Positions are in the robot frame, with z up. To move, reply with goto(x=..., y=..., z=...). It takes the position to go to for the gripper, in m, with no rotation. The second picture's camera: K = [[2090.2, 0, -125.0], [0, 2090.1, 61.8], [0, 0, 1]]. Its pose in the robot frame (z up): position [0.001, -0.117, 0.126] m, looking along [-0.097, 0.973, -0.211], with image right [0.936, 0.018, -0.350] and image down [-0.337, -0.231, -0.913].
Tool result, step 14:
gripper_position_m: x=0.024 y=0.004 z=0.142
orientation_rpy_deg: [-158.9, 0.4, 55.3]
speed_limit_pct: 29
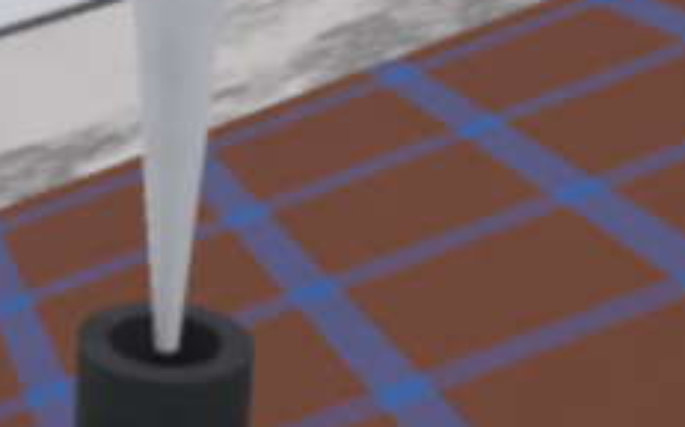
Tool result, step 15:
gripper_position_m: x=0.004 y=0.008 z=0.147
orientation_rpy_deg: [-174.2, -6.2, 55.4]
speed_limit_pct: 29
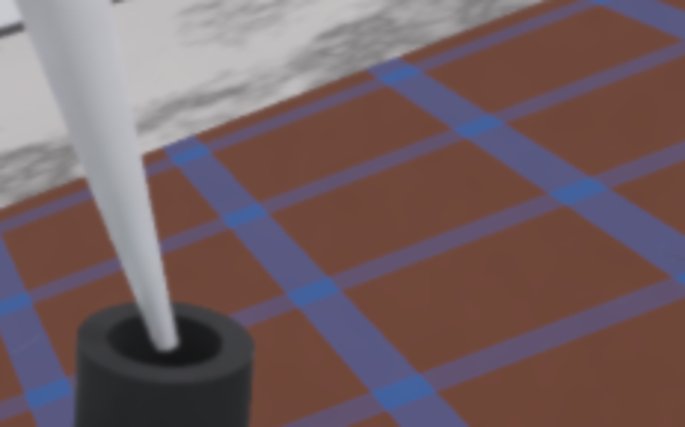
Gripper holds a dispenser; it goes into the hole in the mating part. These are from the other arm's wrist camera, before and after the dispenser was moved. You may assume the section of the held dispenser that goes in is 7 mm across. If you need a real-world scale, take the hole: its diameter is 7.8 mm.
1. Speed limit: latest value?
29%
